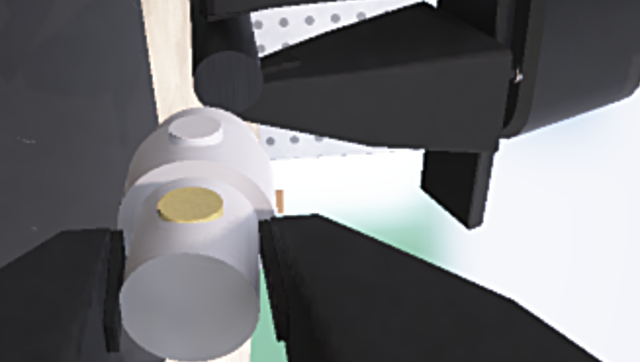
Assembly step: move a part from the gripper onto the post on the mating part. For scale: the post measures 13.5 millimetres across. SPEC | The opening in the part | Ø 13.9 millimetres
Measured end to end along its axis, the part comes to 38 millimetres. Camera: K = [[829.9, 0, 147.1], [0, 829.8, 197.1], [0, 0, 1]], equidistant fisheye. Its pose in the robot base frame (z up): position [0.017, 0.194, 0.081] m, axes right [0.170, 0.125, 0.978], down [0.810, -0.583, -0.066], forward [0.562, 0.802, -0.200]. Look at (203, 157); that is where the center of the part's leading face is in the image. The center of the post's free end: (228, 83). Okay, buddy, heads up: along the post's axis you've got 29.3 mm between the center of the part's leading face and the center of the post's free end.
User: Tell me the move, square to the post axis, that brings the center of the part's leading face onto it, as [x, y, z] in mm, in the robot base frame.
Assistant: [2.6, 0.5, 5.0]
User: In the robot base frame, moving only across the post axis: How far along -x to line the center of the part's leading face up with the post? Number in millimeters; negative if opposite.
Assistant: -2.6
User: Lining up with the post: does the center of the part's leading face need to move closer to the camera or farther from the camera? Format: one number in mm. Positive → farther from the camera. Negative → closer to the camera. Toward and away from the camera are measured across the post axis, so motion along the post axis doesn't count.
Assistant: 2.3
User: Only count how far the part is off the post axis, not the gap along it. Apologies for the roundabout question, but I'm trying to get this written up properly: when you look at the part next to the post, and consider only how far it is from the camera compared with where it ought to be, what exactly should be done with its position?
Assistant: Move it farther from the camera
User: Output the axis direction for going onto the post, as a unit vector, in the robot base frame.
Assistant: [0.00, 1.00, -0.10]
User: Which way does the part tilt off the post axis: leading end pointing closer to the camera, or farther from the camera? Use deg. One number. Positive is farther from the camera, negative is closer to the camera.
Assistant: 4
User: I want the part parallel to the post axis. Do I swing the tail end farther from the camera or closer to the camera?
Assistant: Farther
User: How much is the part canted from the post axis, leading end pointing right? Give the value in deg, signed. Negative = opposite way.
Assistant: 4
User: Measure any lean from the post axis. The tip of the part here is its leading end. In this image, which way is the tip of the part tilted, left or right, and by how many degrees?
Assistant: Right, 4 degrees
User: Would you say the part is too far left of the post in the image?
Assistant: Yes
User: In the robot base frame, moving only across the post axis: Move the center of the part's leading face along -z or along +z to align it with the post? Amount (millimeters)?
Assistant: 5.0 mm +z
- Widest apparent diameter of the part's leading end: 115 px
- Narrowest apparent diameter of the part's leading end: 100 px
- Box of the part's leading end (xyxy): [146, 106, 260, 206]
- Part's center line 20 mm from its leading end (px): (197, 228)
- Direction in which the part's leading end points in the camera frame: [0.10, -0.52, 0.85]
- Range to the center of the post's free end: 15.7 cm
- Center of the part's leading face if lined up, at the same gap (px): (237, 167)
